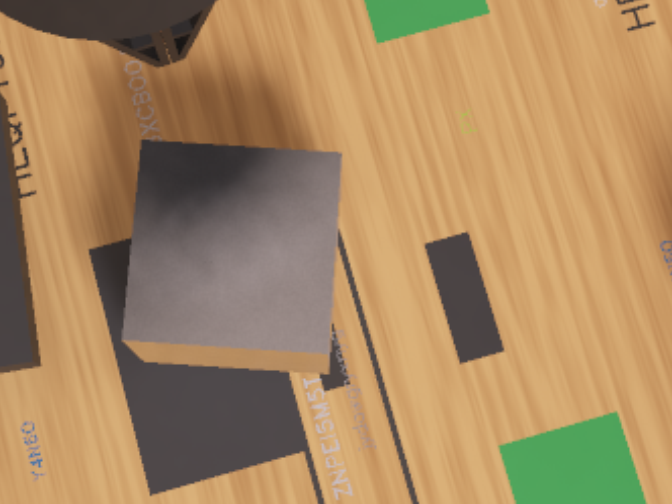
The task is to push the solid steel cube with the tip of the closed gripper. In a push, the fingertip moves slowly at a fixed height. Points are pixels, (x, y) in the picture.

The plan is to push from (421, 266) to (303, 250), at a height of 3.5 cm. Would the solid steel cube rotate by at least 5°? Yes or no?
No
